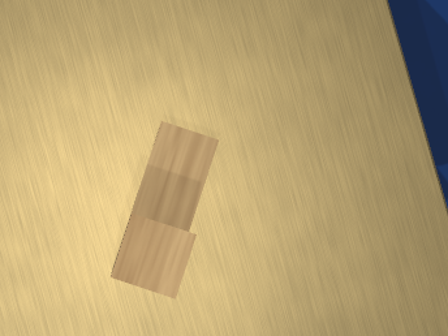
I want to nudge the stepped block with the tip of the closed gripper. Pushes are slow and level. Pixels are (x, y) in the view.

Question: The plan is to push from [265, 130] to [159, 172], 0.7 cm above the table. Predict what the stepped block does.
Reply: It slides, and turns counterclockwise by about 30° (seen from above).

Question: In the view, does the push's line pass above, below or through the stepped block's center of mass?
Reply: Above it

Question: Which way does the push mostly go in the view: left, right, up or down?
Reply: left
